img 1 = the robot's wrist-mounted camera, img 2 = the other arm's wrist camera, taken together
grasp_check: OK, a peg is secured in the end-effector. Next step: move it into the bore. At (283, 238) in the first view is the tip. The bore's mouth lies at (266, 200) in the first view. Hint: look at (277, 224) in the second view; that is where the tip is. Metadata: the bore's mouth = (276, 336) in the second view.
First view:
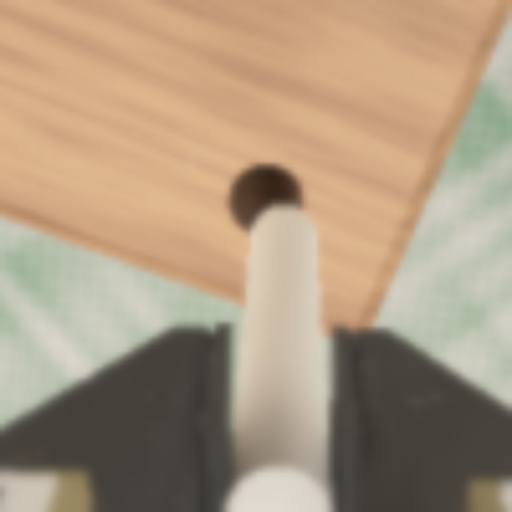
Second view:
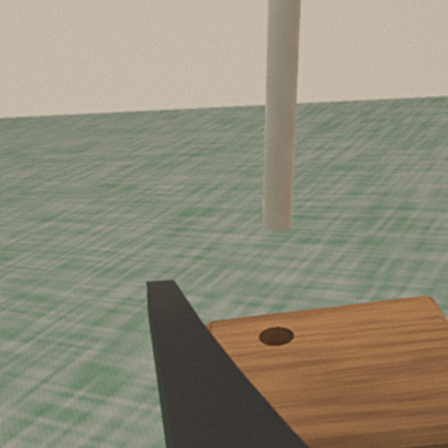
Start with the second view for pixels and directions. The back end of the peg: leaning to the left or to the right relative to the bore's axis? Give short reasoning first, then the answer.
Tip at (277, 224)
30 mm back along its center line: (282, 53)
If it were straight, that would be at (260, 52)
The difference has a component of 21.7 px to the right
At about 6.5 px/mm, that's 21.7 / 6.5 = 3.3 mm
Its back end leans asin(3.3 / 30) = 6° that way, so its tip points to the left
=> right
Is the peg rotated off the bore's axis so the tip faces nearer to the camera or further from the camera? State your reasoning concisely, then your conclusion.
Tip at (277, 224)
30 mm back along its center line: (282, 53)
If it were straight, that would be at (260, 52)
The difference has a component of 2.5 px nearer to the camera
At about 1.42 px/mm, that's 2.5 / 1.42 = 1.8 mm
Its back end leans asin(1.8 / 30) = 3° that way, so its tip points further from the camera
=> further
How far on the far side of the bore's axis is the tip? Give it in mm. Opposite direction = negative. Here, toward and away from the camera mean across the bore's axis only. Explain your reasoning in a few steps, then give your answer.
The second view: tip at (277, 224), bore at (276, 336)
The first view: tip at (283, 238), bore at (266, 200)
Let g be the gap along the axis, d the offset away from the second view's camera, and s the offset to the right in the second view
s ≈ 2.1 mm
In the second view it looks 18.9 mm out along the axis: 0.84 g + 0.54 d = 18.9
In the first view it looks 0.7 mm across the axis (right is positive): -0.63 d - 0.78 s = 0.7
Solving: g = 24.9 mm, d = -3.7 mm
=> -3.7
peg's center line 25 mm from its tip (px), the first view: (282, 313)
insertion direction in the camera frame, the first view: [-0.09, -0.41, 0.91]
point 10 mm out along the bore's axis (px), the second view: (271, 290)
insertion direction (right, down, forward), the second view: [0.15, 0.92, 0.37]
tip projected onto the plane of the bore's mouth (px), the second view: (288, 346)
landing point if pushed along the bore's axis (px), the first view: (263, 152)
